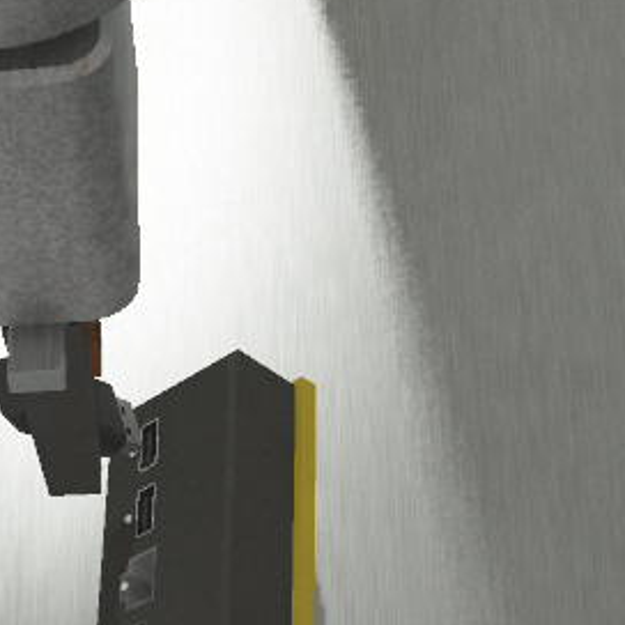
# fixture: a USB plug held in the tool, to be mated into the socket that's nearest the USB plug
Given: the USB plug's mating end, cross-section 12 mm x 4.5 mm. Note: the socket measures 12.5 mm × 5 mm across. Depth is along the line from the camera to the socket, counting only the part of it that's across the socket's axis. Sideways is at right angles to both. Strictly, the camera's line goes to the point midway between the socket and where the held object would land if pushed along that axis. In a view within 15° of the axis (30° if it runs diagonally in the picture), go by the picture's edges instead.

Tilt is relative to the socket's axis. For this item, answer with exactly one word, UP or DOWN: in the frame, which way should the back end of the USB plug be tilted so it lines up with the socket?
UP

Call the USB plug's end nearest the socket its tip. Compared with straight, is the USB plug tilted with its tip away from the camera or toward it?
It's tilted with its tip away from the camera.

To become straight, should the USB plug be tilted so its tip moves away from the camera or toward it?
It should be tilted so its tip moves toward the camera.

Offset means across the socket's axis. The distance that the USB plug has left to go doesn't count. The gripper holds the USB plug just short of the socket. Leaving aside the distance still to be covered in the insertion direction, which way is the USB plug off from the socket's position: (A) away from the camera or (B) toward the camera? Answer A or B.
B

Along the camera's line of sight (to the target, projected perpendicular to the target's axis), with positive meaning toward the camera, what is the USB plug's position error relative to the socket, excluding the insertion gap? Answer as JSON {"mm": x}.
{"mm": 3.5}

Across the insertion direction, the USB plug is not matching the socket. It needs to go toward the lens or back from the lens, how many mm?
Back from the lens, 3.5 mm.
